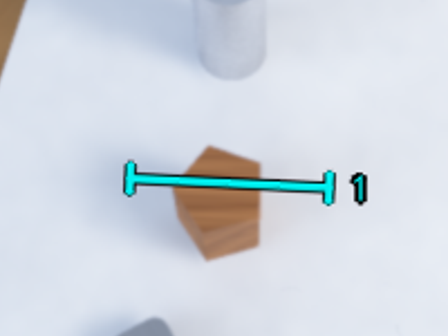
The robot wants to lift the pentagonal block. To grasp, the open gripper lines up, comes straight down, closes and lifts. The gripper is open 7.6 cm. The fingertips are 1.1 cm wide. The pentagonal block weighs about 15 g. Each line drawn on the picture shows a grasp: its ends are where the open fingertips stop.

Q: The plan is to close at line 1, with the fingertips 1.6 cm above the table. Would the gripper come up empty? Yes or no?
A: No
